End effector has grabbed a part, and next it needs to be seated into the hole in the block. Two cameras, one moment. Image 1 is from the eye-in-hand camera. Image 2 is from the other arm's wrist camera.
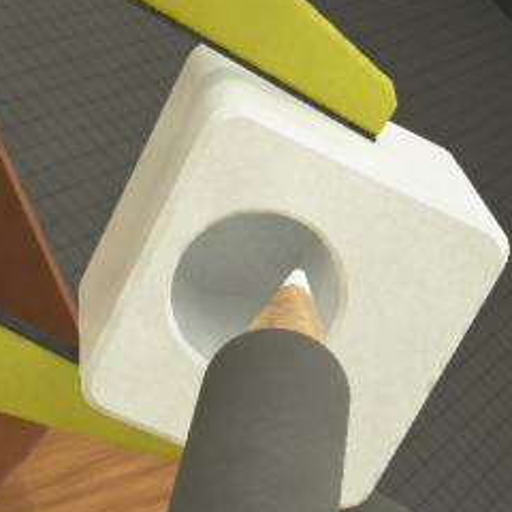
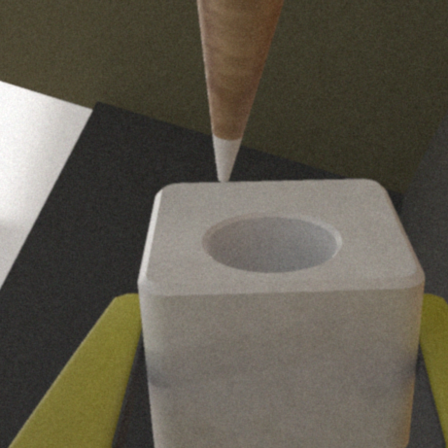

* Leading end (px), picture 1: [298, 275]
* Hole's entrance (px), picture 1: [256, 296]
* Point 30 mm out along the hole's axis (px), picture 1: [283, 395]
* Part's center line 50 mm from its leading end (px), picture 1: [260, 481]
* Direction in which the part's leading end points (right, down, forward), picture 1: [0.09, -0.53, 0.85]
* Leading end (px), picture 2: [223, 179]
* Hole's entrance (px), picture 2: [271, 239]
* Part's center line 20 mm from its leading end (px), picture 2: [234, 56]
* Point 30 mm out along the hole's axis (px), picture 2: [270, 52]
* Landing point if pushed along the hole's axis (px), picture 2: [225, 239]
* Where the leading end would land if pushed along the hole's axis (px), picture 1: [288, 245]
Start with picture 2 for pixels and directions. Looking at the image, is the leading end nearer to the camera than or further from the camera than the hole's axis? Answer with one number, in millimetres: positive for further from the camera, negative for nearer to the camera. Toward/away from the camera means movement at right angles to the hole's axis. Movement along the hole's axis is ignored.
0
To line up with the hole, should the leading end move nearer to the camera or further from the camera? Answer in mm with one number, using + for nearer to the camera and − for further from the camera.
0
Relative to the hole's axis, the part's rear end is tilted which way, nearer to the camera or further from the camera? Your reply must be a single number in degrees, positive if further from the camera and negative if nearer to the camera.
-9
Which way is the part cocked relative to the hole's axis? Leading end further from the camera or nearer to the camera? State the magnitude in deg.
Further, 9°
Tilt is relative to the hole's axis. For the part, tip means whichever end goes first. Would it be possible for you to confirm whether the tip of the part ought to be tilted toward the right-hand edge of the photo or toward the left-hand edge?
It ought to be tilted toward the right-hand edge.
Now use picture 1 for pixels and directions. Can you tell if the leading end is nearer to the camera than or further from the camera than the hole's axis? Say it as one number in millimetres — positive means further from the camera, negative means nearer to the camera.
-5
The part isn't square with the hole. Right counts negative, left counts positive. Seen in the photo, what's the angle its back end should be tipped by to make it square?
-11°
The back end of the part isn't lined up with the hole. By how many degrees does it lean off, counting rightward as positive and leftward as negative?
-11°
